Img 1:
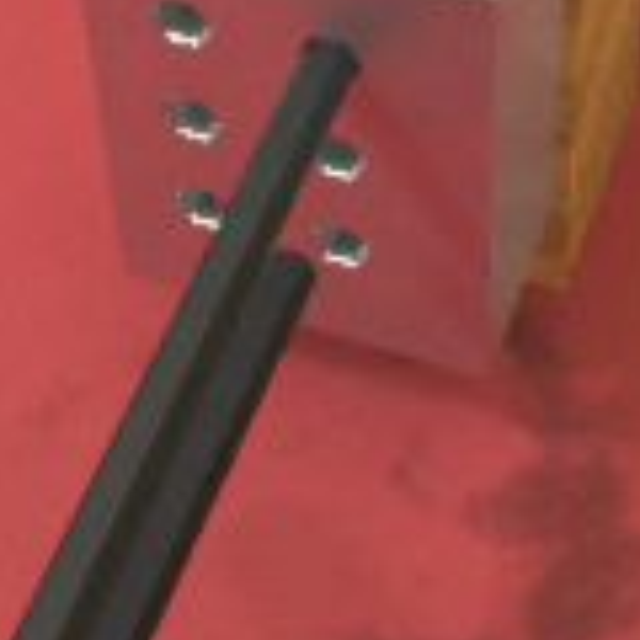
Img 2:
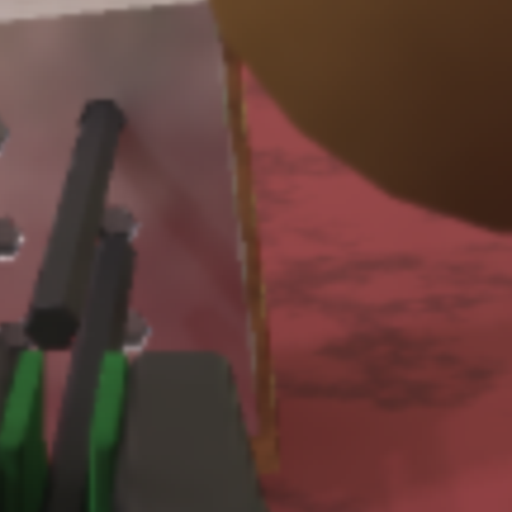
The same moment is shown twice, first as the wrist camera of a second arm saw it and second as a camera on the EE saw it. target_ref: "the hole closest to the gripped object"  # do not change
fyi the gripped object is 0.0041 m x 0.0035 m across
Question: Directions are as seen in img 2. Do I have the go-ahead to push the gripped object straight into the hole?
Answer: No. Roll the gripped object 6° counterclockwise, as seen from its tail end. Then slide it straight in.
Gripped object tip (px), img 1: [292, 262]
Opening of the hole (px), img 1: [335, 157]
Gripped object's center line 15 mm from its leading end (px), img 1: [211, 437]
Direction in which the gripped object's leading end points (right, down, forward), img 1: [0.34, -0.70, 0.63]
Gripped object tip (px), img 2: [115, 252]
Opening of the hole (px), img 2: [114, 227]
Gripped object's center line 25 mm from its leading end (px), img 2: [100, 334]
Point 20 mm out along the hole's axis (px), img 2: [103, 285]
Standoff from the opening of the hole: 10.0 mm
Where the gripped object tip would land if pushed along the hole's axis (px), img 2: [120, 224]
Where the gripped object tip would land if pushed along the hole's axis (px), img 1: [342, 156]
